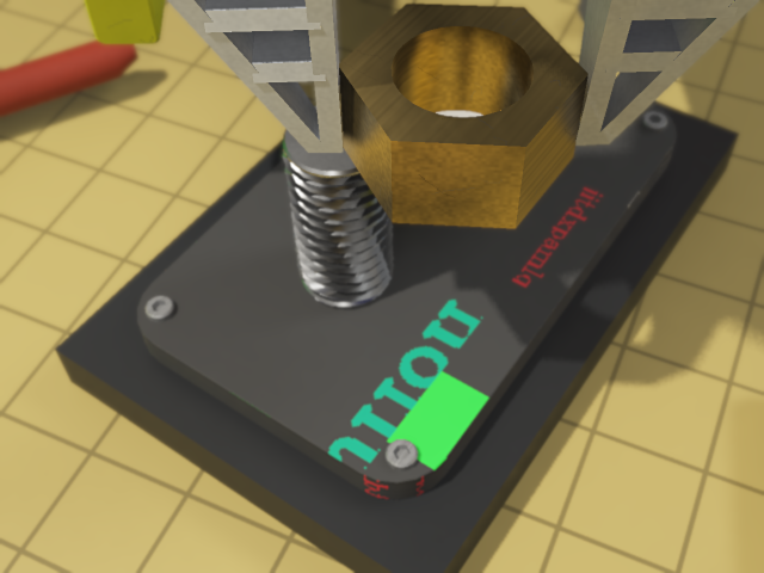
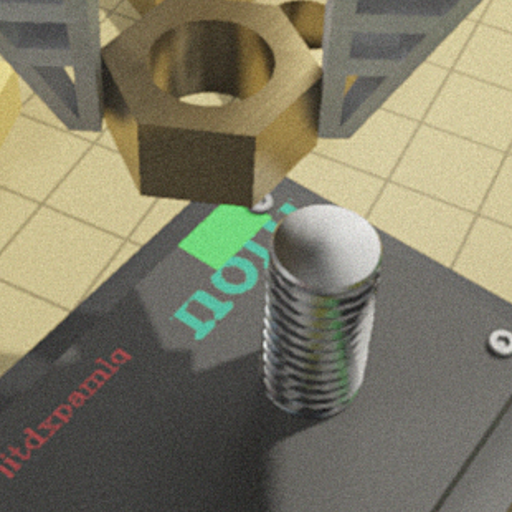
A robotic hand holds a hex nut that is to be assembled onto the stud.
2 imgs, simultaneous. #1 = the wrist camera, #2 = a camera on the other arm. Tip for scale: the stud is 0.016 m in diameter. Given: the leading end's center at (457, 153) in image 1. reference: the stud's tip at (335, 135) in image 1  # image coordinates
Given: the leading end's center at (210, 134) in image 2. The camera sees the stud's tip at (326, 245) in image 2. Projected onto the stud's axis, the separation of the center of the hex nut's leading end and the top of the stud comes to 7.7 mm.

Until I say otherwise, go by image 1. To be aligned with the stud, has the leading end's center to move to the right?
no

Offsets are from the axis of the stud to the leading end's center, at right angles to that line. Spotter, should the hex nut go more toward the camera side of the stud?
No

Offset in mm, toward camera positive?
12.3 mm

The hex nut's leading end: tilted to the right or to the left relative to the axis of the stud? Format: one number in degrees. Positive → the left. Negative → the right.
0

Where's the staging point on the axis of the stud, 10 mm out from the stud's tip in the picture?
(331, 80)

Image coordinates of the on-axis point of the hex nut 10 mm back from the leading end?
(460, 93)

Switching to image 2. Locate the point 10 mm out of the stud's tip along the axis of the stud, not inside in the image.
(332, 195)

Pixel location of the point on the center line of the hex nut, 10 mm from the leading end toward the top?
(211, 81)

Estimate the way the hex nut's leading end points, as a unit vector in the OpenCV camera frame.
[-0.04, 0.71, 0.70]

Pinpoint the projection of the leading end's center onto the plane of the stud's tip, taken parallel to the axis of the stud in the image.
(209, 173)

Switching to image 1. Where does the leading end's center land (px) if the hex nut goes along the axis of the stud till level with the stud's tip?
(455, 195)
